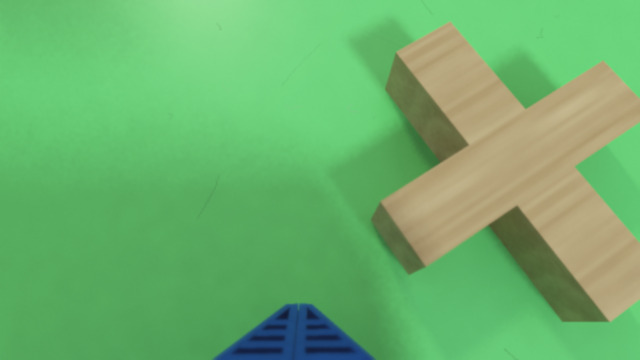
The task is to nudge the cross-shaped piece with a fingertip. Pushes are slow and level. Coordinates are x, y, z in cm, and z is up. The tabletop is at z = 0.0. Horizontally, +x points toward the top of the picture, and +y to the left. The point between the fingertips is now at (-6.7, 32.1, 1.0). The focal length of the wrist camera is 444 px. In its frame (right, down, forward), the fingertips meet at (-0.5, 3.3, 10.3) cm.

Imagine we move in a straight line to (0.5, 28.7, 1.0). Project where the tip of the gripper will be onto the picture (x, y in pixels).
(424, 55)

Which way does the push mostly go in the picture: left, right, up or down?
up

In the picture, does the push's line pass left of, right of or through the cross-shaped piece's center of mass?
Left of it

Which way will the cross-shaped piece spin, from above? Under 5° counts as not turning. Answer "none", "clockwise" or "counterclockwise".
clockwise

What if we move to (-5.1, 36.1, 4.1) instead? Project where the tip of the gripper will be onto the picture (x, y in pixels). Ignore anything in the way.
(65, 227)
